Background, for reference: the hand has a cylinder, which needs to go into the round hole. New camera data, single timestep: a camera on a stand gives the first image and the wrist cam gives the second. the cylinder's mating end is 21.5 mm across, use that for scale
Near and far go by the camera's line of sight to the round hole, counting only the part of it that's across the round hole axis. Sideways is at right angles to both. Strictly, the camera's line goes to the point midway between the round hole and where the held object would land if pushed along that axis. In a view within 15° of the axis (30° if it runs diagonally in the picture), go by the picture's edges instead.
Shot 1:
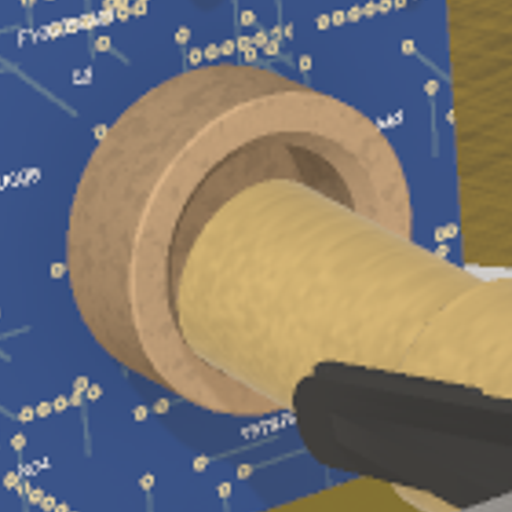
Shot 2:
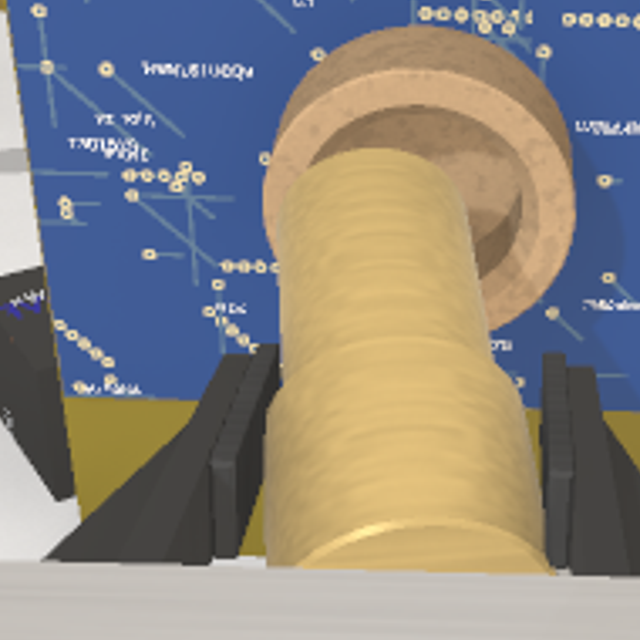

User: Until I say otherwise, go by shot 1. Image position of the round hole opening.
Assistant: (276, 256)

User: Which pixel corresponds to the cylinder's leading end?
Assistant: (255, 273)

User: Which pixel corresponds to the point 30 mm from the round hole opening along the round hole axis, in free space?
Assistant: (438, 334)

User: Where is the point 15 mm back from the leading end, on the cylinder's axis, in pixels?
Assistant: (351, 326)

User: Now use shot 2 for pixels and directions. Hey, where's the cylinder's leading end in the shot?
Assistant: (372, 226)

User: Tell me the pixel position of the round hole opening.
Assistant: (419, 215)

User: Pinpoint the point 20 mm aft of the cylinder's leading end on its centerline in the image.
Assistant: (385, 343)

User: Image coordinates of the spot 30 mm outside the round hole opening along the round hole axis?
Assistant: (404, 358)

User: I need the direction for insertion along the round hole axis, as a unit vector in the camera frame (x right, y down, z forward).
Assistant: [-0.02, -0.54, 0.84]

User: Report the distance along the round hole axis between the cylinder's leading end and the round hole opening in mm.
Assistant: 4 mm

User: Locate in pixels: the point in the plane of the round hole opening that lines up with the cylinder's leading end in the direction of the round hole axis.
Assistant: (375, 210)

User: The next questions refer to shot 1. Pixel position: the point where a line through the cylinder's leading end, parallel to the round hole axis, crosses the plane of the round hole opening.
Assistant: (236, 264)

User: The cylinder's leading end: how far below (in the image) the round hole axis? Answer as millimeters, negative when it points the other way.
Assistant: 3

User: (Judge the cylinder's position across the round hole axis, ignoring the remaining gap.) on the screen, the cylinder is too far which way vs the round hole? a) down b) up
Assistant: a

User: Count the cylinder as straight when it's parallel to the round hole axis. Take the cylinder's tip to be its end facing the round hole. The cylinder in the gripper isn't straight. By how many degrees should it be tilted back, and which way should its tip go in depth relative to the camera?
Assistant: 12°, tip away from the camera

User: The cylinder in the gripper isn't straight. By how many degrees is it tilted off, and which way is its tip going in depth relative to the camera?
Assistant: 12°, tip toward the camera

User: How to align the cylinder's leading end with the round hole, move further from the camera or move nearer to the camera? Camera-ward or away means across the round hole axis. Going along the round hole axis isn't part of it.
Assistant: further

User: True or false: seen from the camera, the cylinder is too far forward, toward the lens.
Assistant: True
